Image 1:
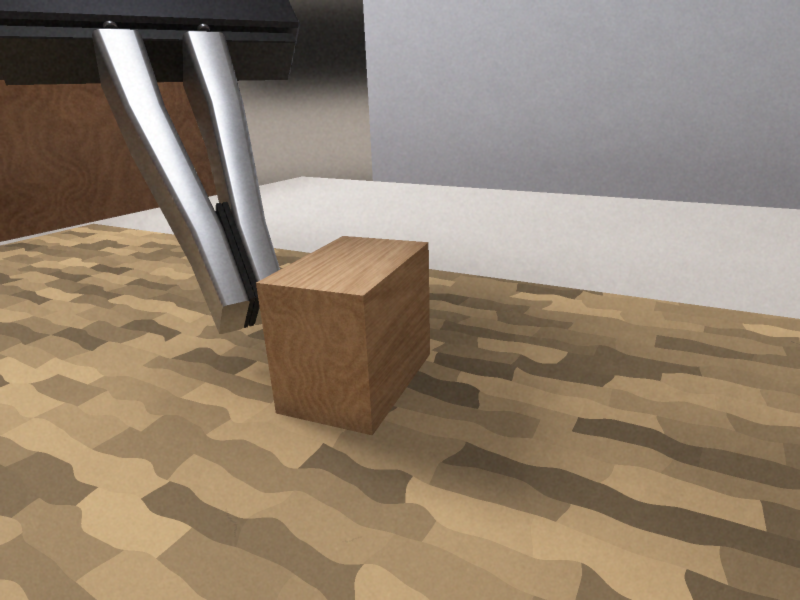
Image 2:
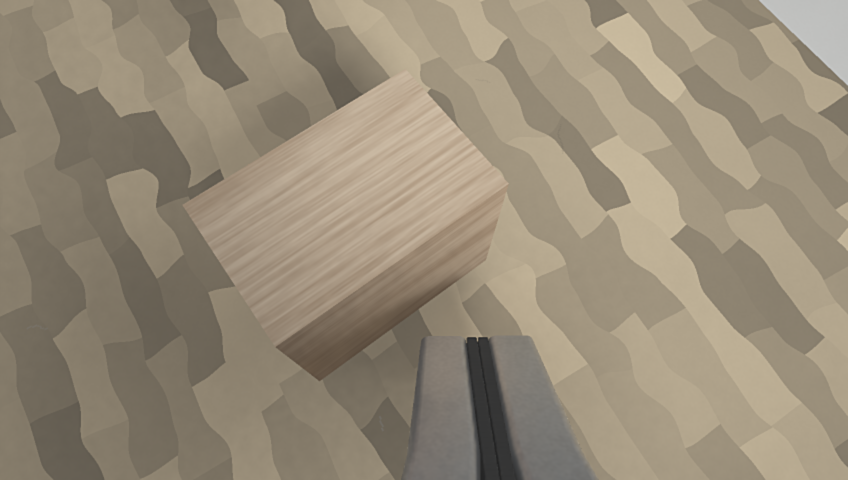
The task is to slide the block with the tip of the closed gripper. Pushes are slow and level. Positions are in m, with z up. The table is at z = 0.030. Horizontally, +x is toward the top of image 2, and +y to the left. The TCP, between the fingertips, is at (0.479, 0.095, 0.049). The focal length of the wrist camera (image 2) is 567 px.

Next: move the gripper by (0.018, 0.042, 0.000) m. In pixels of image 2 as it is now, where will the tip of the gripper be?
(268, 299)

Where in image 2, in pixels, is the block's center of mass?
(359, 237)

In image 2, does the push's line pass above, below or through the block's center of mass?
Below it

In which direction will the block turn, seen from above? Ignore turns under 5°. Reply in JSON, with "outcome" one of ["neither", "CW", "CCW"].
{"outcome": "CW"}

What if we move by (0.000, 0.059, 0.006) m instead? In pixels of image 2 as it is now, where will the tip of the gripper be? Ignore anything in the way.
(162, 382)

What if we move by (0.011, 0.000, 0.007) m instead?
(476, 323)

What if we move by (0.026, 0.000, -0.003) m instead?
(470, 267)
